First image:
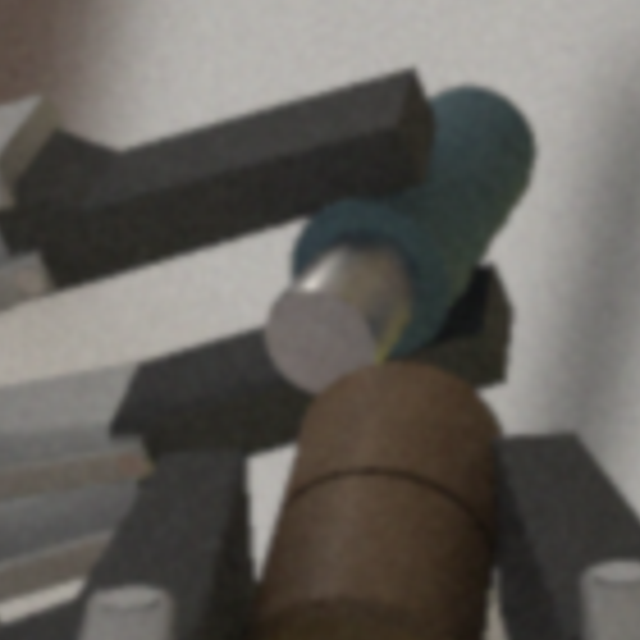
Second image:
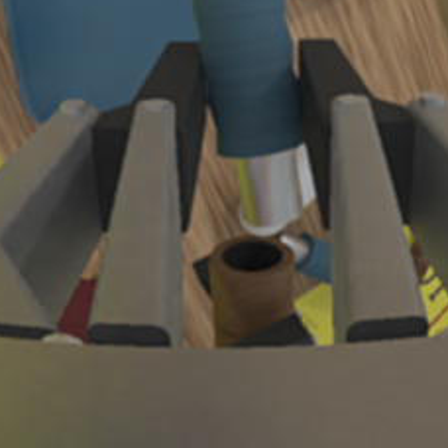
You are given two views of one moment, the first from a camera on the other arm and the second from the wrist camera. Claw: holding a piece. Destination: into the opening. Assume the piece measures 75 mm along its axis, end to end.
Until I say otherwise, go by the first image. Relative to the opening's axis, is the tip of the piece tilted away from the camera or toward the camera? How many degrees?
1.9° toward
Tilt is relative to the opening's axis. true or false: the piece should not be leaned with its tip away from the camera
false
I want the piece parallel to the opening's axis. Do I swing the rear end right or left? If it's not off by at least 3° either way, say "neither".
Left
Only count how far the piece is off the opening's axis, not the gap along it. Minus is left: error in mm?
-13.3 mm
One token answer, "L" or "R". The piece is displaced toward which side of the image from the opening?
L
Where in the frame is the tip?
(319, 343)
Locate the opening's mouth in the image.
(404, 446)
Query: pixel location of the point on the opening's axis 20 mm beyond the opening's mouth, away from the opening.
(422, 356)
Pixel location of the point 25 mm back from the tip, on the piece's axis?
(380, 265)
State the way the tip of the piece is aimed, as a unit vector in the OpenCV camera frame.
[-0.31, 0.41, -0.86]
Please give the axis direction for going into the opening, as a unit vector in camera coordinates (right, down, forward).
[-0.13, 0.50, -0.86]
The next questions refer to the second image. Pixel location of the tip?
(274, 215)
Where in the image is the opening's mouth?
(252, 255)
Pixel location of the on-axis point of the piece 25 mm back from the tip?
(258, 124)
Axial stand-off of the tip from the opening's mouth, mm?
19.4 mm
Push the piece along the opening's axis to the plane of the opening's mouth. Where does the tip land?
(274, 277)
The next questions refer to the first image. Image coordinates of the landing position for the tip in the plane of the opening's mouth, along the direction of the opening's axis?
(293, 429)
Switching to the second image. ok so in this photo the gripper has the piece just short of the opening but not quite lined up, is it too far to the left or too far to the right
too far to the right
